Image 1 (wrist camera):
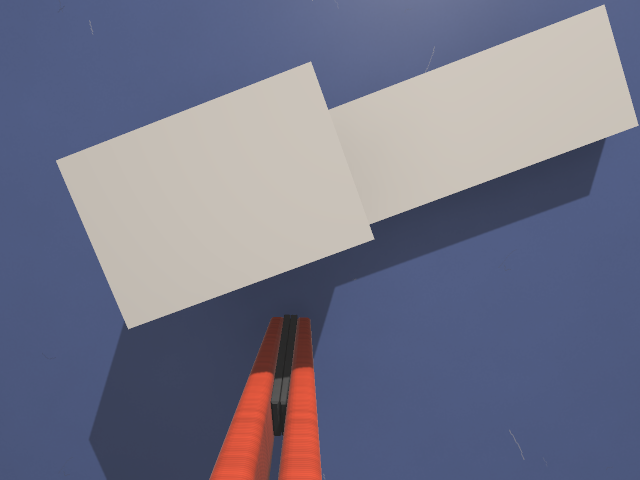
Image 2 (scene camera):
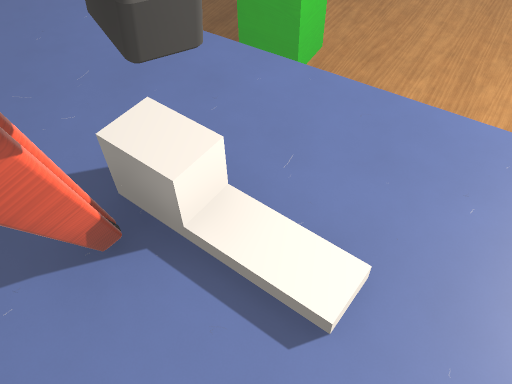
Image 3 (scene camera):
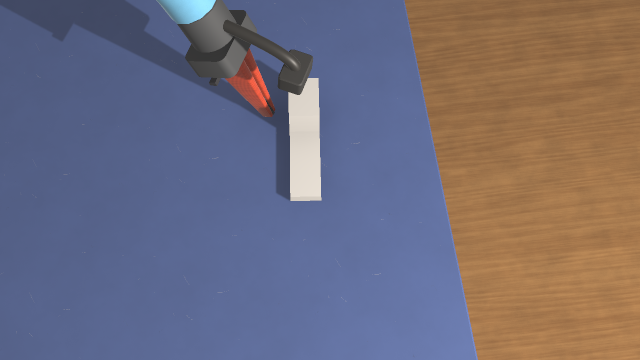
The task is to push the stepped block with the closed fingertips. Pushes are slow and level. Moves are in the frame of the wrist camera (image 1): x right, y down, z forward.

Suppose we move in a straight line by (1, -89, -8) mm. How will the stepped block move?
It slides, and turns clockwise by about 40° (seen from above).

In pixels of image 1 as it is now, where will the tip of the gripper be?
(292, 63)

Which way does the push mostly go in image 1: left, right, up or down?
up

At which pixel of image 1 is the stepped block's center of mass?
(314, 178)
